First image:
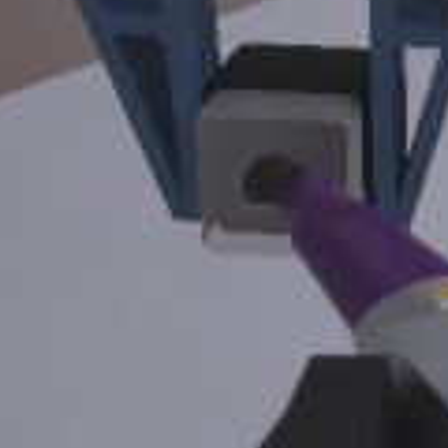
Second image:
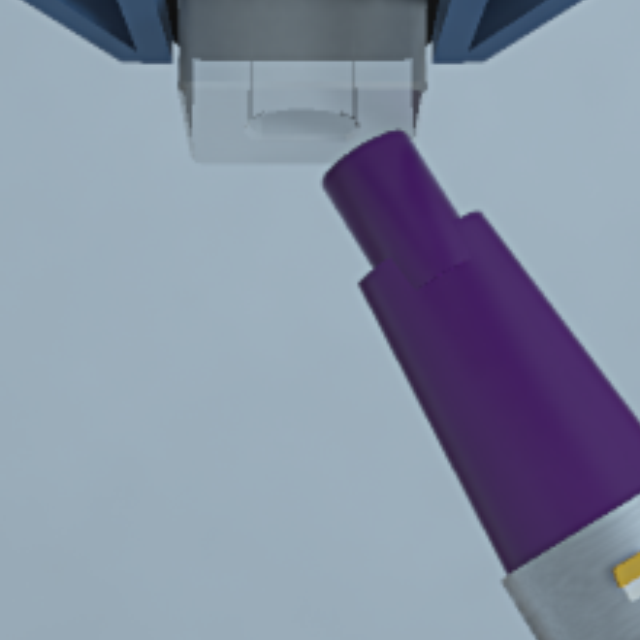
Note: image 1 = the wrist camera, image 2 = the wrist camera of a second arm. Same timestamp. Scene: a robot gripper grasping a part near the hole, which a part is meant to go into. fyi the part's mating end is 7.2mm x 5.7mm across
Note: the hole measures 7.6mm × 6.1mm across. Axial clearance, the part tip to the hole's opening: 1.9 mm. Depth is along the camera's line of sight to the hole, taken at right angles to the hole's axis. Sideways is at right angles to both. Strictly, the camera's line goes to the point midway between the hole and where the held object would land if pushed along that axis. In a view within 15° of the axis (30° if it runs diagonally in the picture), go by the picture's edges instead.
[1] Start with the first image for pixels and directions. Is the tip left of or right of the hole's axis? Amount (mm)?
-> 4.2 mm right
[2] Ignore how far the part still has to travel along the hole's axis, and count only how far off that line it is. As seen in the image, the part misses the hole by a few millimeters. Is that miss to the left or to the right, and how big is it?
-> To the right, 4.2 mm
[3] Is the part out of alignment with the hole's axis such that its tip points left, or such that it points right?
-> Left
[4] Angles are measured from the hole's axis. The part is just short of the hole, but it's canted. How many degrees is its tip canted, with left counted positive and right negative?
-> +27°
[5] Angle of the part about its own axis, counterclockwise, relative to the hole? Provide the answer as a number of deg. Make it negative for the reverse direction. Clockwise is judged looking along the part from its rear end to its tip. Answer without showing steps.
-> 3
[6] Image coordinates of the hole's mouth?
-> [274, 189]
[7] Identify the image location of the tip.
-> [311, 203]
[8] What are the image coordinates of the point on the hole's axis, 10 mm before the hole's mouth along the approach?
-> [254, 225]
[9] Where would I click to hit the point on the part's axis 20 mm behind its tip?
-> [384, 276]
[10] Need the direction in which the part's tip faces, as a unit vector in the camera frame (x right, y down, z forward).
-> [-0.51, -0.36, 0.78]
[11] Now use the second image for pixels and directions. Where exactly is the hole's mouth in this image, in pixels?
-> [302, 129]
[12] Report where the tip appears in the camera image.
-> [362, 157]
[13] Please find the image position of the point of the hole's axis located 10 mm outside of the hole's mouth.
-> [302, 265]
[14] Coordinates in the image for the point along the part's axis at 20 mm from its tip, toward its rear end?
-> [512, 396]
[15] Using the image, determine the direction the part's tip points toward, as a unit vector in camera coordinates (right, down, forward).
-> [-0.51, -0.83, 0.22]
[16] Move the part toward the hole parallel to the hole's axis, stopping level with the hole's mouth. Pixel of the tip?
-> [362, 132]
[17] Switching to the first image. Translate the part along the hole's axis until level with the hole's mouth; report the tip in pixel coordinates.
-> [314, 196]
